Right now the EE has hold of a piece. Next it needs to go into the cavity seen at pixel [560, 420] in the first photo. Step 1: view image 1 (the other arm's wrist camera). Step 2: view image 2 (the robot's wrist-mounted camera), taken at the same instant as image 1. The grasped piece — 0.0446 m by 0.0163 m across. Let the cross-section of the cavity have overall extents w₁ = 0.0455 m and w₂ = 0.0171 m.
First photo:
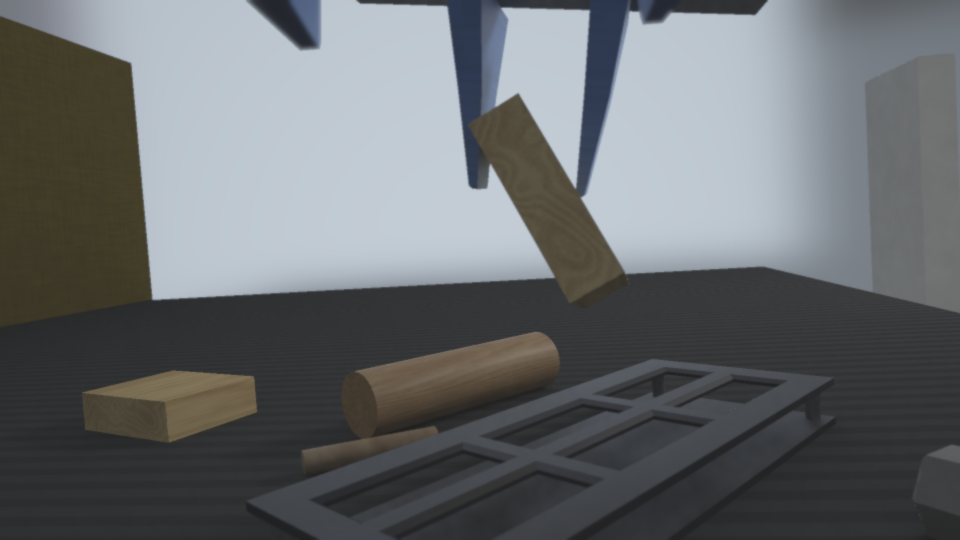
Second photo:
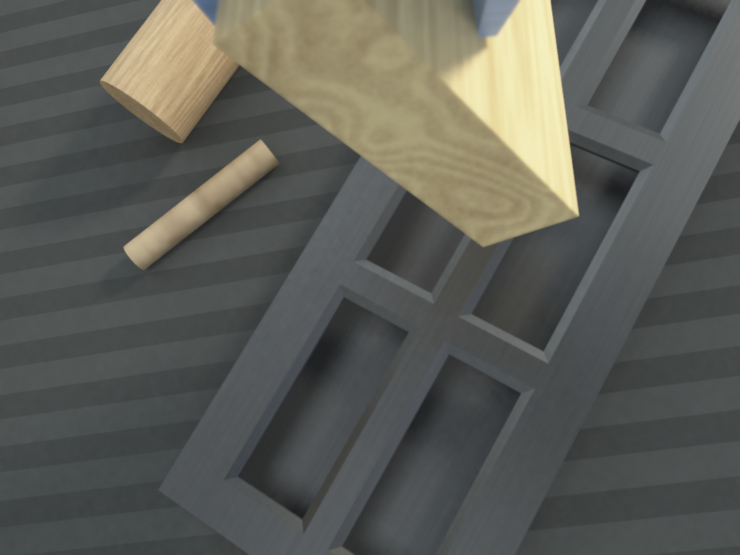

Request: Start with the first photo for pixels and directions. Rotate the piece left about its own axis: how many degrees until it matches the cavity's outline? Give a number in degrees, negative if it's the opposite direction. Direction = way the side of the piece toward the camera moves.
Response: 34
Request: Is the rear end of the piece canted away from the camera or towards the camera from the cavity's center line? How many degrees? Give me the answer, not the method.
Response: away, 12°
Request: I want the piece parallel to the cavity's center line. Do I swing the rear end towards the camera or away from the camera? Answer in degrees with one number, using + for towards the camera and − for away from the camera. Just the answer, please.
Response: 12
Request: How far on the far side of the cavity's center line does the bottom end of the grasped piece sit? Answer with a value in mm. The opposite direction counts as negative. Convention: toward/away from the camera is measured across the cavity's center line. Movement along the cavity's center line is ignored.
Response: -6.2
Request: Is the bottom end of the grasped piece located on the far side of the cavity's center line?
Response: no
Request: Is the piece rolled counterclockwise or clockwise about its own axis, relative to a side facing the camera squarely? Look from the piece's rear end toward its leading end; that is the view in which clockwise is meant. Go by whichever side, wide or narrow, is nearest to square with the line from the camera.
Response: clockwise
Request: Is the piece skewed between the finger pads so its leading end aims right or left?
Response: right
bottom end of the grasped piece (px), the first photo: (602, 292)
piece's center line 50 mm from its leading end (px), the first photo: (519, 149)
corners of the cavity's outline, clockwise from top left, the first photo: (487, 435), (582, 400), (625, 407), (532, 446)
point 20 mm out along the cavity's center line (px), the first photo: (556, 355)
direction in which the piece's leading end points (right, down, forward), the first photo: [0.47, 0.86, -0.20]
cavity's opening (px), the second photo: (446, 189)
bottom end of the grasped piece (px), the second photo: (518, 117)
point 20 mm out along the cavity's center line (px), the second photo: (438, 150)
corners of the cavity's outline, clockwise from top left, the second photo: (461, 94), (527, 121), (430, 291), (364, 257)
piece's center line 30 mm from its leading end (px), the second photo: (417, 7)
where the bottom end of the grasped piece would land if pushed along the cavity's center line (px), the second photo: (516, 203)
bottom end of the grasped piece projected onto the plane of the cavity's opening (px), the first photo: (610, 425)
